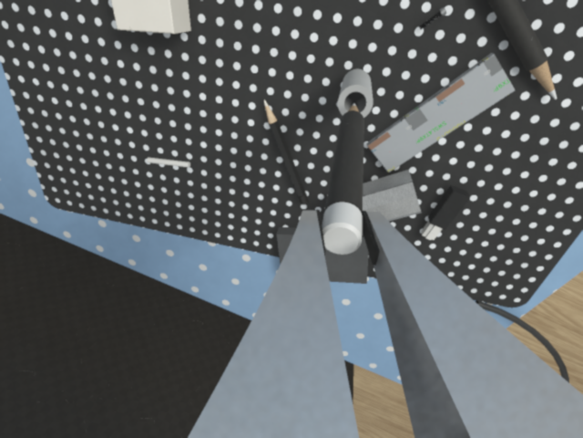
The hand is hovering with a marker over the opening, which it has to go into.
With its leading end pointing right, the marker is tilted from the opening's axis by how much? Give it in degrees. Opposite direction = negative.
0
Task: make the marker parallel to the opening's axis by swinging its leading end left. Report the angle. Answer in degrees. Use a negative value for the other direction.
0
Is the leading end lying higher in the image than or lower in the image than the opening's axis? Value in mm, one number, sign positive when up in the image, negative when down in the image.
0
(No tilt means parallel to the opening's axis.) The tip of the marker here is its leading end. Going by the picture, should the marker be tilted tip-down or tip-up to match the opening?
tip-down
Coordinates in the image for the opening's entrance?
[355, 103]
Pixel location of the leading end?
[354, 104]
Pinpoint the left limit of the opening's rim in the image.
[344, 102]
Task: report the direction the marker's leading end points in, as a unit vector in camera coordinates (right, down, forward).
[0.18, -0.59, 0.79]
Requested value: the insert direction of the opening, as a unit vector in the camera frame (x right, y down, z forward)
[0.17, -0.53, 0.83]
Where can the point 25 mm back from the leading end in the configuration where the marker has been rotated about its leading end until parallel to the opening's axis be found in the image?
[353, 116]
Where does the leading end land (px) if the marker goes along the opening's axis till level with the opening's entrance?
[354, 102]
